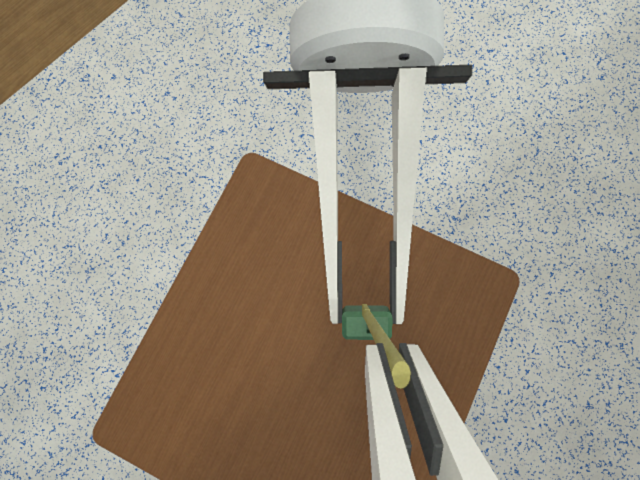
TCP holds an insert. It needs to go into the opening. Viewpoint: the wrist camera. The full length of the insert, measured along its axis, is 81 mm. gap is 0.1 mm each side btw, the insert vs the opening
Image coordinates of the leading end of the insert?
[364, 309]
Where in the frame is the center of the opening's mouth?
[369, 327]
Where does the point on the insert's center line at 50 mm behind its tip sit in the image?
[382, 341]
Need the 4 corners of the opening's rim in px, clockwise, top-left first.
[366, 321], [371, 321], [371, 333], [366, 333]
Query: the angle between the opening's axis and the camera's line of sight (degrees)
15°
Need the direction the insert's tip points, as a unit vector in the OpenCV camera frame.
[-0.03, -0.08, 1.00]
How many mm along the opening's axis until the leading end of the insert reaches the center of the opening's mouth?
1 mm
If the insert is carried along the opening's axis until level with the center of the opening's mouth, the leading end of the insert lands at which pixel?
[364, 309]
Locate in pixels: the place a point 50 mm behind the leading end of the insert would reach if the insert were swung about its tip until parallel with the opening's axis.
[369, 339]
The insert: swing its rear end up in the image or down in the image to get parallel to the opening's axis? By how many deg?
Up, 1°
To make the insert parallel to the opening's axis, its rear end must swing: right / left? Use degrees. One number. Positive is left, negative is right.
6
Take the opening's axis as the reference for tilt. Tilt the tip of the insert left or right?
Right
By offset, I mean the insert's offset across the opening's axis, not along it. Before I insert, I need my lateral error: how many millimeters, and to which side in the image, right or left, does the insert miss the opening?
3 mm, left
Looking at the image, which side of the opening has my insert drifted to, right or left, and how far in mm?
Left, 3 mm
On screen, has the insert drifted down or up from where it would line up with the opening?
Up
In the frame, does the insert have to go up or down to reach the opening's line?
It has to go down in the frame.
